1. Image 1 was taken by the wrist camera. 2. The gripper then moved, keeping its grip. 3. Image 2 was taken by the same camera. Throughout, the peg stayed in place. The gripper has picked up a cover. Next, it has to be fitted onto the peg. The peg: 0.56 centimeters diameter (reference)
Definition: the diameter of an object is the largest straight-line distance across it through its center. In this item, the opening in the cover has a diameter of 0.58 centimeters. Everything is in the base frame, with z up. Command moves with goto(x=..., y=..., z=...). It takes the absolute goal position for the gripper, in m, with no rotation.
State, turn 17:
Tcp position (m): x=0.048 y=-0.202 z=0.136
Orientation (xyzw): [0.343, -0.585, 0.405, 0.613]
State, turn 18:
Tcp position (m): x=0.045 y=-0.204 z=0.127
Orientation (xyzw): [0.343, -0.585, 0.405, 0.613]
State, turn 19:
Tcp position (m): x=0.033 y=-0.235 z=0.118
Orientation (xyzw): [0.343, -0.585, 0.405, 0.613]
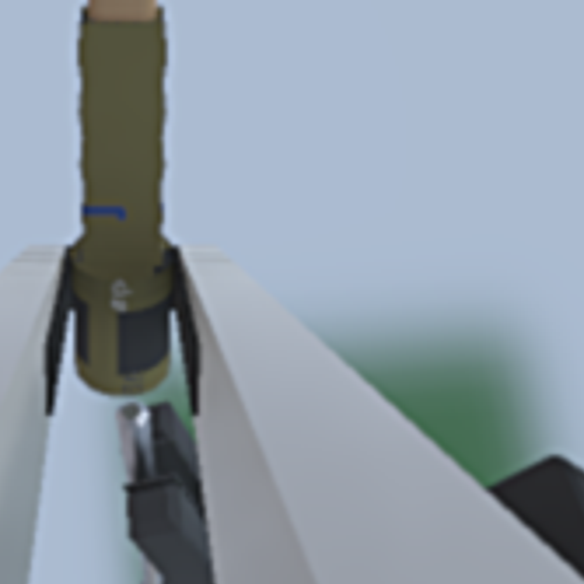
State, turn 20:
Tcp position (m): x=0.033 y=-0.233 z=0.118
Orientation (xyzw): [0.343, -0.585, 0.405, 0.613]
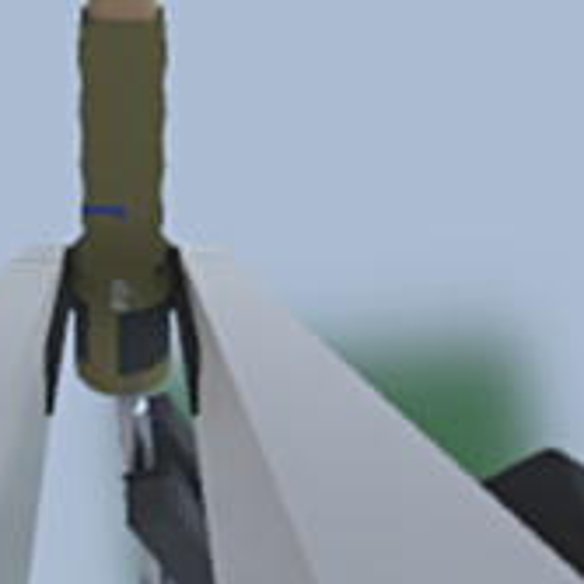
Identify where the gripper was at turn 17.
x=0.048 y=-0.202 z=0.136
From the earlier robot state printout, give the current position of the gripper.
x=0.033 y=-0.233 z=0.118
